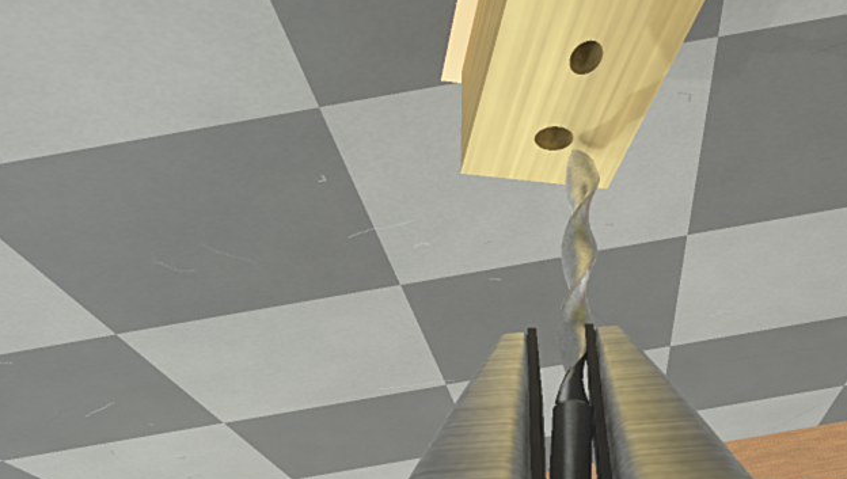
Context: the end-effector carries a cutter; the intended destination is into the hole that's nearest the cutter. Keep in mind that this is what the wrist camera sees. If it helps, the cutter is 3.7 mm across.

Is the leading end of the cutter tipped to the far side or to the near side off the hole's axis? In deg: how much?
Far side, 4°

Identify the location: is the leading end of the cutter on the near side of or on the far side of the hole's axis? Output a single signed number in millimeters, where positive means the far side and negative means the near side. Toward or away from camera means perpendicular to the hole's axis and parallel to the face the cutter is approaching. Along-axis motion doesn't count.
1.8

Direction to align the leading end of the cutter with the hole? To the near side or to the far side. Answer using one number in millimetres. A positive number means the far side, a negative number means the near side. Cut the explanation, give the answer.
-1.8

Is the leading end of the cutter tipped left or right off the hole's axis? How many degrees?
Right, 5°

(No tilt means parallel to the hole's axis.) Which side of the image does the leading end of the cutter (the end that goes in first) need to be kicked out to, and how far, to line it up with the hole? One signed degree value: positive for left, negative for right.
5°

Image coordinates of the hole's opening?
(553, 138)

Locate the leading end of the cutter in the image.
(583, 158)

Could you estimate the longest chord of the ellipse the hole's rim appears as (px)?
39 px

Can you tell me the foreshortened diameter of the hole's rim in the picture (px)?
24 px

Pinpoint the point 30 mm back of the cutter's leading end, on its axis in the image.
(572, 416)

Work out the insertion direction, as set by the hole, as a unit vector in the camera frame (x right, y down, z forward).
[-0.02, -0.88, 0.47]

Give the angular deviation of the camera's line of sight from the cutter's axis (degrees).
50°

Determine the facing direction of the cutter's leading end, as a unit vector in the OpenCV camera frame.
[0.07, -0.85, 0.53]

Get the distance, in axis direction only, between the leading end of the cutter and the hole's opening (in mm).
1.5 mm

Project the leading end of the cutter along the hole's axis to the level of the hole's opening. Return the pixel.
(582, 147)

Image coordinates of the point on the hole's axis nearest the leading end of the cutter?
(554, 150)

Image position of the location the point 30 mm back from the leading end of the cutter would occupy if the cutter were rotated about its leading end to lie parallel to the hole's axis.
(600, 425)
